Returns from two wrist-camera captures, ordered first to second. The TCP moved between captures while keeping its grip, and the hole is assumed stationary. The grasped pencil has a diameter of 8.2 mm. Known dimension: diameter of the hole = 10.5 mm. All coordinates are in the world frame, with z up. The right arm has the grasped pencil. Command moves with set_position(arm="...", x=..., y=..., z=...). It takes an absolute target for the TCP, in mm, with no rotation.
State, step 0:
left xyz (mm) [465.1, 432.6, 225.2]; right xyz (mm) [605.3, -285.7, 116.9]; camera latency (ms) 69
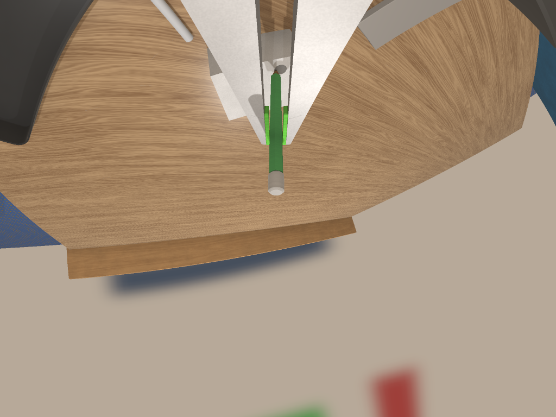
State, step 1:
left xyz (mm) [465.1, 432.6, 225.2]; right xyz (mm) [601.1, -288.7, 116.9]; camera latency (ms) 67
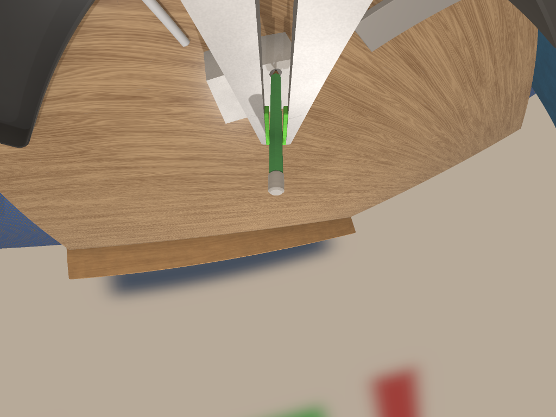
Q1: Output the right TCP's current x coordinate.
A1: 601.1 mm
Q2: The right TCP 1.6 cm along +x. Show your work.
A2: Now at [601.1, -288.7, 116.9]
Move by [16.0, 0.0, 0.0]
x: 601.1 + 16.0 = 617.1
y: -288.7 + 0.0 = -288.7
z: 116.9 + 0.0 = 116.9
Answer: set_position(arm="right", x=617.1, y=-288.7, z=116.9)
